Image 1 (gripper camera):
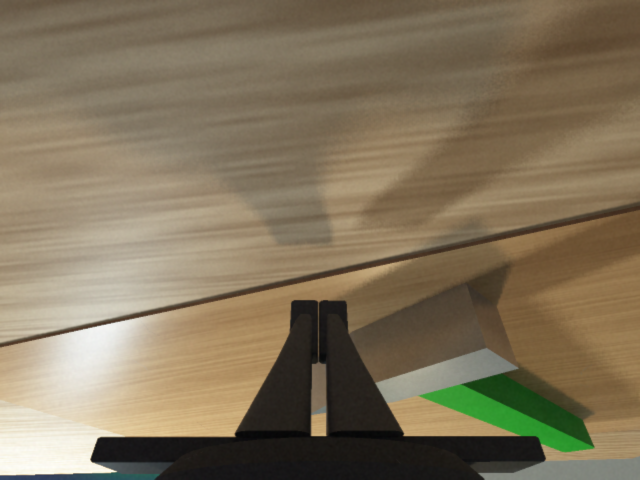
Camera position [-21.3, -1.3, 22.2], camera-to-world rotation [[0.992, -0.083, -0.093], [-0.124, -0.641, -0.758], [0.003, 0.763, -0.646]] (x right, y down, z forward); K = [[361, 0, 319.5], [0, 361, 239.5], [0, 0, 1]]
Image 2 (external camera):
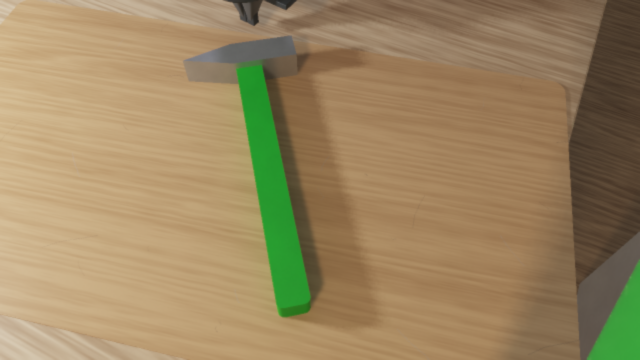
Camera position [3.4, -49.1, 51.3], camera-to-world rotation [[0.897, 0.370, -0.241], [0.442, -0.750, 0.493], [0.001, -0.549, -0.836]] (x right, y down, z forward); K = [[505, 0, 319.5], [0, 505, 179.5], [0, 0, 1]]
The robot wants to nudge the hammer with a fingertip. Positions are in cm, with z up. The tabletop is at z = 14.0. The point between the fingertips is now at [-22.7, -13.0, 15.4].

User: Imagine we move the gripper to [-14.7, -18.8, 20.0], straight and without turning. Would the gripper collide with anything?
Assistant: No

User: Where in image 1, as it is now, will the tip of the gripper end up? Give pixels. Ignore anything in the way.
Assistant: [543, 471]

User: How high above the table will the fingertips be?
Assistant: 6.0 cm

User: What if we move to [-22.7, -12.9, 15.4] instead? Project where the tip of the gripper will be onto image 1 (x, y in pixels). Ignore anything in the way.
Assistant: [318, 304]

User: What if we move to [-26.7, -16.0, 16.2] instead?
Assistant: [235, 363]
